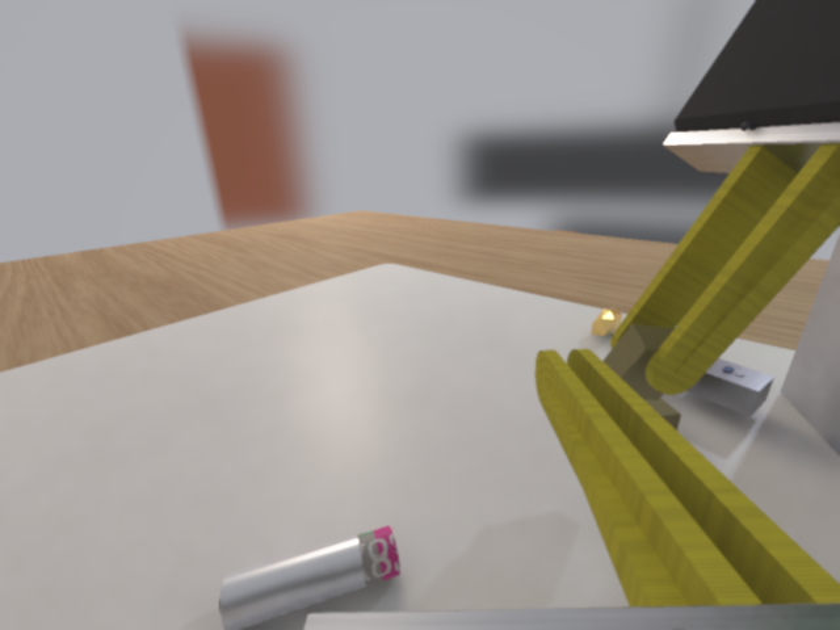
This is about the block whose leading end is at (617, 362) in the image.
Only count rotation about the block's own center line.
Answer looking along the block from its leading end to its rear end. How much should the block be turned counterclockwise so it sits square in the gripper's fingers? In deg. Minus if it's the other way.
23
